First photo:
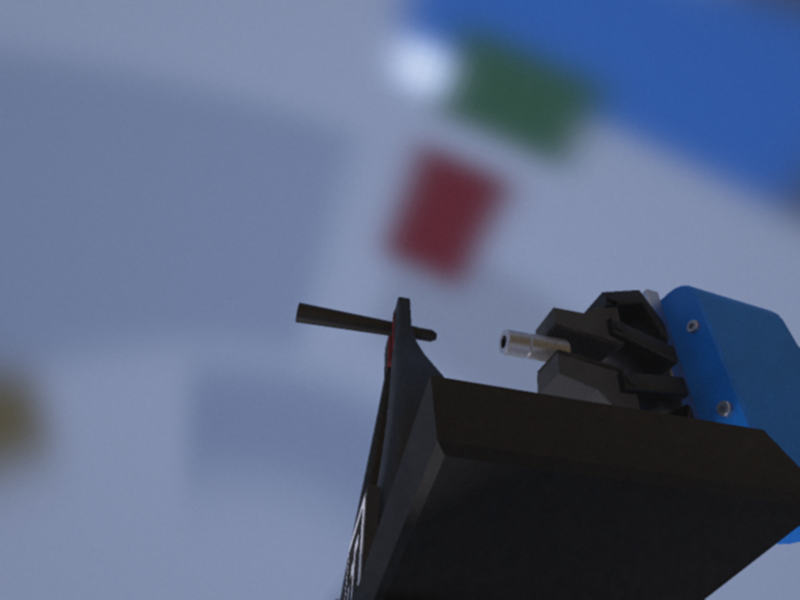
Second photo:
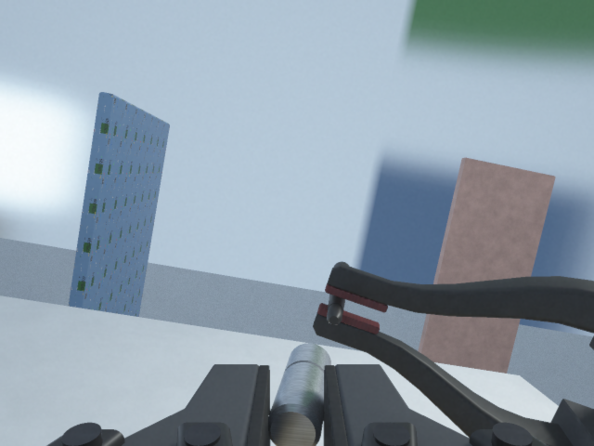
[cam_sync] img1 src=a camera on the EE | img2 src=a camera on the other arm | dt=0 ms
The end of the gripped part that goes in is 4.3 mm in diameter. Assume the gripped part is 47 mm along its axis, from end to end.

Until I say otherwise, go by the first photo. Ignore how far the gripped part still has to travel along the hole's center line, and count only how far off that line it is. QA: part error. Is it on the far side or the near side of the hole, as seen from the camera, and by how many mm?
Near side, 2.6 mm
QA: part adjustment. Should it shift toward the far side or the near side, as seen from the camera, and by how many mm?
Far side, 2.6 mm
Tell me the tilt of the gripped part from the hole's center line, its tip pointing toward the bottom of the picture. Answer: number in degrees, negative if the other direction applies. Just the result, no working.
0
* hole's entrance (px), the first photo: (503, 341)
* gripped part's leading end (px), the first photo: (436, 336)
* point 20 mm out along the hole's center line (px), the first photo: (450, 332)
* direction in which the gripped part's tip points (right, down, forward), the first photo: [0.98, 0.18, 0.12]
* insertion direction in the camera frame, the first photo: [0.98, 0.18, 0.13]
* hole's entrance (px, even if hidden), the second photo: (310, 362)
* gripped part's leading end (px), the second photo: (333, 320)
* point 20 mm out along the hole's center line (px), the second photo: (319, 325)
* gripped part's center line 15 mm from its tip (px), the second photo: (336, 300)
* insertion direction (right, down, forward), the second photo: [-0.15, 0.18, -0.97]
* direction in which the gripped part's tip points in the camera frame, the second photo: [-0.14, 0.18, -0.97]
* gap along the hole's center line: 25.4 mm
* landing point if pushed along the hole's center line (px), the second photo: (325, 366)
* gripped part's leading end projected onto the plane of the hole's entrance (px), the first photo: (505, 348)
